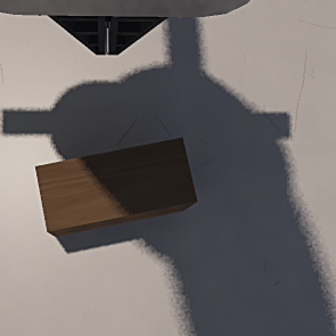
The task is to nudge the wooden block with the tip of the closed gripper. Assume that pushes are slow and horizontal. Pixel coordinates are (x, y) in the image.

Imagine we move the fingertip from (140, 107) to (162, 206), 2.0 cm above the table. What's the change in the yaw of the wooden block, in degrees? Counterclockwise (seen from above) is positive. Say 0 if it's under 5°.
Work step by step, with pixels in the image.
In the image, it goes mostly down.
The center of mass is at (114, 190).
The push's line passes right of the center of mass.
Pushing down, right of the center of mass, turns it clockwise.
Answer: -50
